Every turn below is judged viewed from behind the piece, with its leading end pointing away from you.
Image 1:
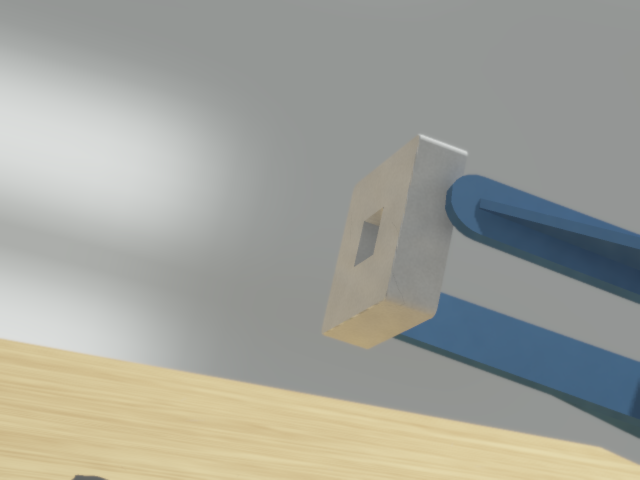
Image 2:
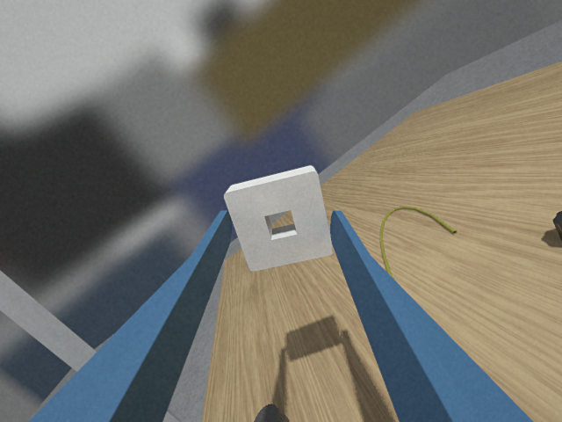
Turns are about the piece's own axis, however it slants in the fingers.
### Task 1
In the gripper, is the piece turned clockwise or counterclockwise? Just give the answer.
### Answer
counterclockwise

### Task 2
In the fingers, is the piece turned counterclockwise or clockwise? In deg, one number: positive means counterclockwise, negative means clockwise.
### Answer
14.2
